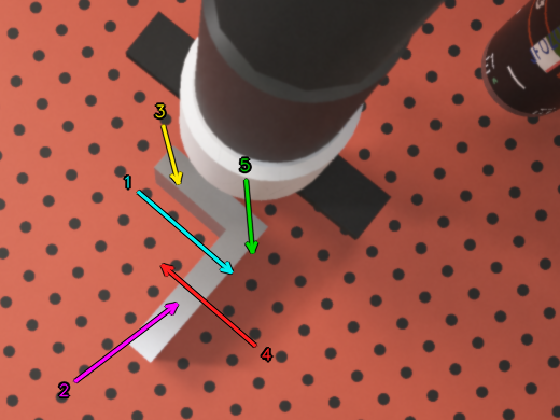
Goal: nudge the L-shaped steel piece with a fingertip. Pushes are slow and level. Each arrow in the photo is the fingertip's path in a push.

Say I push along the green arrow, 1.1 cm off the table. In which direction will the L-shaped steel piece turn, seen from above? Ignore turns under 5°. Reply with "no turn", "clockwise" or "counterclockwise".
clockwise
